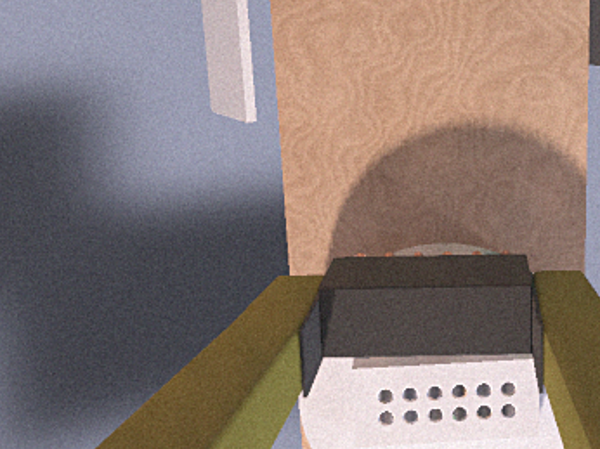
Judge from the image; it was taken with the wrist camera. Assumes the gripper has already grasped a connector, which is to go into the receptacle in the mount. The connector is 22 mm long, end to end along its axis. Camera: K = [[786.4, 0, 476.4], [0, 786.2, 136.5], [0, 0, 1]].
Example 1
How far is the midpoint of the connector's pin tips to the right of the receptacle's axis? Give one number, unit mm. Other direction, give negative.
-0.6

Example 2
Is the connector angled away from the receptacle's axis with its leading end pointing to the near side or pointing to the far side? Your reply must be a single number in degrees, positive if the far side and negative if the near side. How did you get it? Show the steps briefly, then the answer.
If it were straight, the connector would be seen about 22° from end-on
It's seen about 20° from end-on
Its rear end leans 22 - 20 = 2° to the near side, so its leading end points to the far side
=> 2

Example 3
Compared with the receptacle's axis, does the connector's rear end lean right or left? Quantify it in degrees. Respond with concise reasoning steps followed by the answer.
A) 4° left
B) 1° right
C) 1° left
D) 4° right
Leading end at (433, 270)
20 mm back along its center line: (427, 316)
If it were straight, that would be at (437, 321)
The difference has a component of 9.8 px left
At about 6.67 px/mm, that's 9.8 / 6.67 = 1.5 mm
Its rear end leans asin(1.5 / 20) = 4° that way, so its leading end points right
=> A

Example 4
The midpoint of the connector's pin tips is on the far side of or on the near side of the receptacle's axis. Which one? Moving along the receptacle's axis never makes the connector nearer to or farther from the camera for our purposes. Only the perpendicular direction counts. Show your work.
Leading end at (433, 270), receptacle at (447, 403)
Gap along the axis ≈ 17.5 mm
Pushed straight in, it lands at (430, 236)
Its miss has a component of 167.5 px to the near side
Scale that way ≈ 4.56 px/mm
Offset = 167.5 / 4.56 = 36.7 mm
=> near side

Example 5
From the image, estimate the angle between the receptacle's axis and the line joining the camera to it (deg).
31

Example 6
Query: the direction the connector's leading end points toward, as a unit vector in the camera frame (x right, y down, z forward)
[-0.01, -0.18, 0.98]
